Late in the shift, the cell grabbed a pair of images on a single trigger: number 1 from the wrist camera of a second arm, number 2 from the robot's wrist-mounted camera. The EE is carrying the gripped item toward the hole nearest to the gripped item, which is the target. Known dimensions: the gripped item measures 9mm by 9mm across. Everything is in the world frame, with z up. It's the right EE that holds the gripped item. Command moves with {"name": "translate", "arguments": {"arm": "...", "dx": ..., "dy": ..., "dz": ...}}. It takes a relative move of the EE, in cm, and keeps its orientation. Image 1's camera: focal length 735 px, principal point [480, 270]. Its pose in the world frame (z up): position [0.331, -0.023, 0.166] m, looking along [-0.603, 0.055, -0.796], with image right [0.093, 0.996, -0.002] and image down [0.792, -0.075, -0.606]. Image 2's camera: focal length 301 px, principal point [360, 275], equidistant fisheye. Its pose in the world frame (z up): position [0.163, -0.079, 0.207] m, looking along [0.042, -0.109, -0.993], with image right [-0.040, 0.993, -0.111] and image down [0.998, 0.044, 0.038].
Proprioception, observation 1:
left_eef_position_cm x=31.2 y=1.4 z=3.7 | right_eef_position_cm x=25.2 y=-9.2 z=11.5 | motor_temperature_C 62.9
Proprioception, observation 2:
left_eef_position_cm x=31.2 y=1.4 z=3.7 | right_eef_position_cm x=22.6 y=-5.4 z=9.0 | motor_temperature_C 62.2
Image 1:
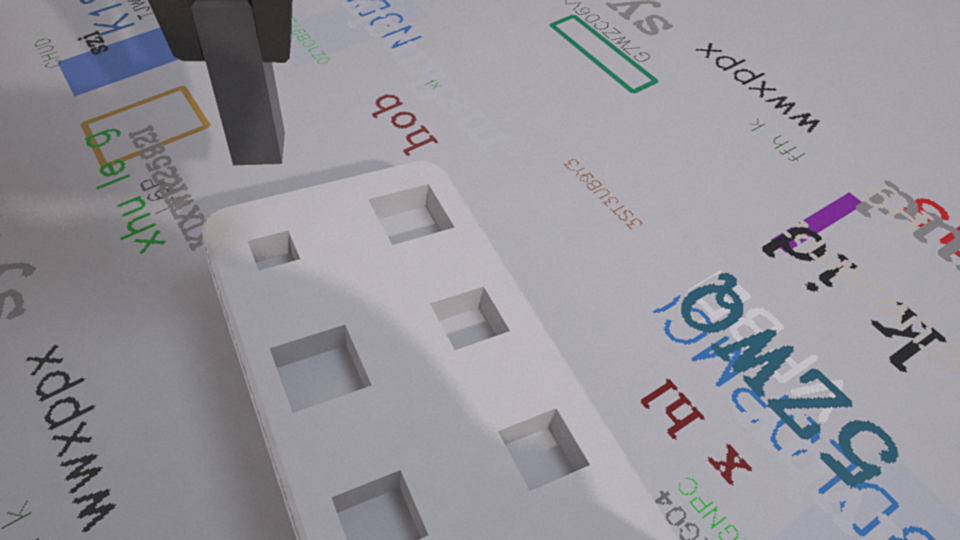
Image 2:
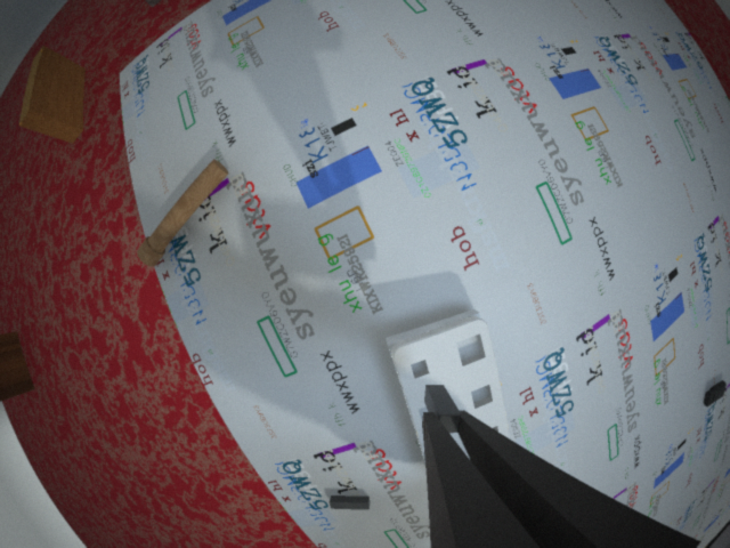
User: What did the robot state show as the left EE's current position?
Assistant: x=31.2 y=1.4 z=3.7
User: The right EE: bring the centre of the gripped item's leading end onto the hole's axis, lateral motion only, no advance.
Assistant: {"name": "translate", "arguments": {"arm": "right", "dx": -0.2, "dy": -0.1, "dz": 0.0}}
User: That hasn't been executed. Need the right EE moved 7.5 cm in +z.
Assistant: {"name": "translate", "arguments": {"arm": "right", "dx": 0.0, "dy": 0.0, "dz": 7.5}}
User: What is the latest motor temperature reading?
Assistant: 62.2 C
